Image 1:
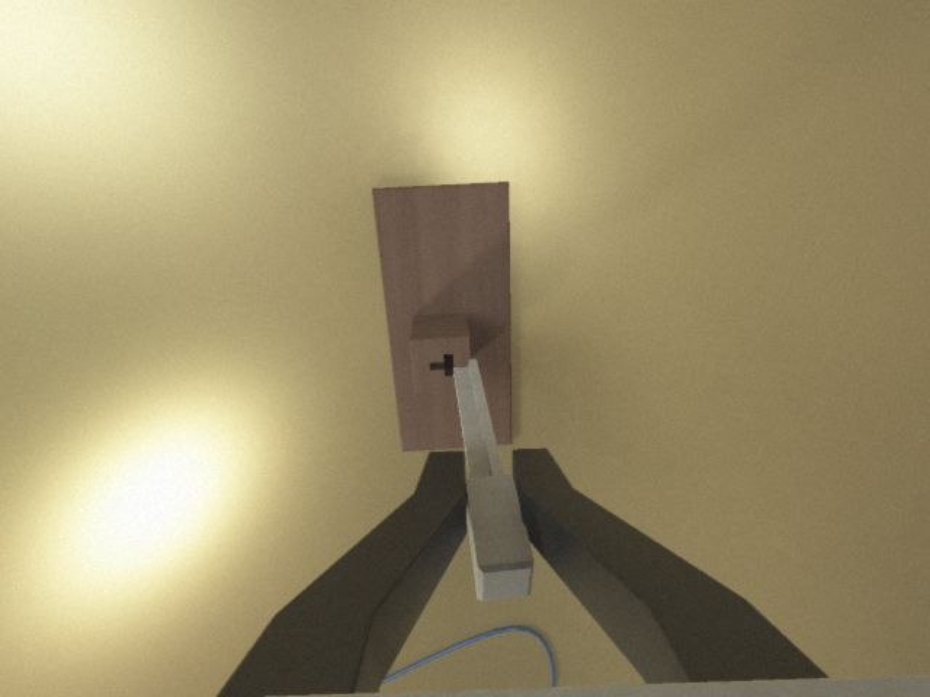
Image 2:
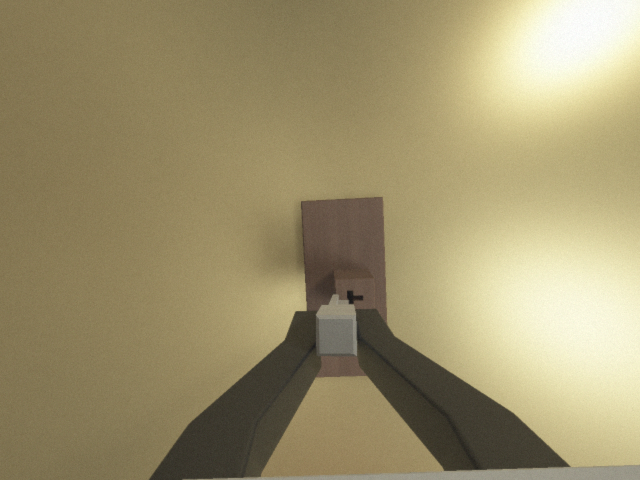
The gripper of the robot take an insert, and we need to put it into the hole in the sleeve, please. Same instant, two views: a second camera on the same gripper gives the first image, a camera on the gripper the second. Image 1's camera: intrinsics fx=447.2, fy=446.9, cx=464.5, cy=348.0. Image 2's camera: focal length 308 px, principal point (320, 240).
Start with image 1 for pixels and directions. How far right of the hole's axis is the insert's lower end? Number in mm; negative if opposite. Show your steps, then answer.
Tip at (465, 369), hole at (441, 365)
Gap along the axis ≈ 5.2 mm
Pushed straight in, it lands at (464, 363)
Its miss has a component of 22.4 px right
Scale that way ≈ 2.71 px/mm
Offset = 22.4 / 2.71 = 8.3 mm
=> 8.3
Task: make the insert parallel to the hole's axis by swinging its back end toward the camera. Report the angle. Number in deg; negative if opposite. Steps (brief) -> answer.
If it were straight, the insert would be seen about 24° from end-on
It's seen about 34° from end-on
Its back end leans 34 - 24 = 10° away from the camera, so its tip points toward the camera
=> 10
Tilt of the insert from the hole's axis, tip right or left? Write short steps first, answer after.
Tip at (465, 369)
50 mm back along its center line: (484, 472)
If it were straight, that would be at (475, 447)
The difference has a component of 7.7 px right
At about 3.87 px/mm, that's 7.7 / 3.87 = 2.0 mm
Its back end leans asin(2.0 / 50) = 2° that way, so its tip points left
=> Left
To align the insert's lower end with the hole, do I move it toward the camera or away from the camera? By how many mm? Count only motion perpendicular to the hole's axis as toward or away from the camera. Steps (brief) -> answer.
Image 1: tip at (465, 369), hole at (441, 365)
Image 2: tip at (340, 302), hole at (355, 298)
Let g be the gap along the axis, d the offset away from image 1's camera, and s the offset to the right in image 1
s ≈ 8.3 mm
In image 1 it looks 1.3 mm out along the axis: 0.4 g + 0.92 d - 0.06 s = 1.3
In image 2 it looks -0.1 mm out along the axis: 0.28 g - 0.94 d - 0.22 s = -0.1
Solving: g = 5.2 mm, d = -0.3 mm
=> Away, 0.3 mm
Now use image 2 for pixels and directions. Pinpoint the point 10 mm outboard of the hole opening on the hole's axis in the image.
(356, 303)
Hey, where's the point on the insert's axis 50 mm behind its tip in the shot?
(338, 317)
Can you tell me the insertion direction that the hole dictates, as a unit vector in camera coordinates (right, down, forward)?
[0.03, -0.08, 1.00]
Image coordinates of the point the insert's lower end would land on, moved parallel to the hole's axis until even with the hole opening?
(340, 299)
